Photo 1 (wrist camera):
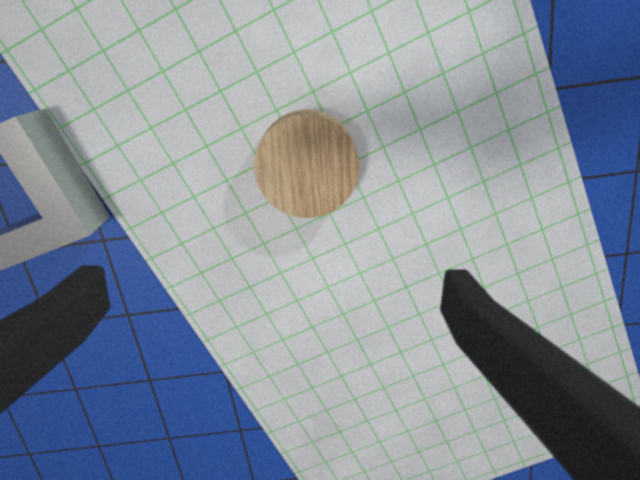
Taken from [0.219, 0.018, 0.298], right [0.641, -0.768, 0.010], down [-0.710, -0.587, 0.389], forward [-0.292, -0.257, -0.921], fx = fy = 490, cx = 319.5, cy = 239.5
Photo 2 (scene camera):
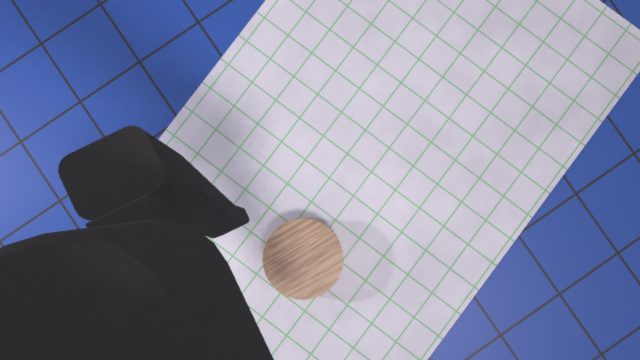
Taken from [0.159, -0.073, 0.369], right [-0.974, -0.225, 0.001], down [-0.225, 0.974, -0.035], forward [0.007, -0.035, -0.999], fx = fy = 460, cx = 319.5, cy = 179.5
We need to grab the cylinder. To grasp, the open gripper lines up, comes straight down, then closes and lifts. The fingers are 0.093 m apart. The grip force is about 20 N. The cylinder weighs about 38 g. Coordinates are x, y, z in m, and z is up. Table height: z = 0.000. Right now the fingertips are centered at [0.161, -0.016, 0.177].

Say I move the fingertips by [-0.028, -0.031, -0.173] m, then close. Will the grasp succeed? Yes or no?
No
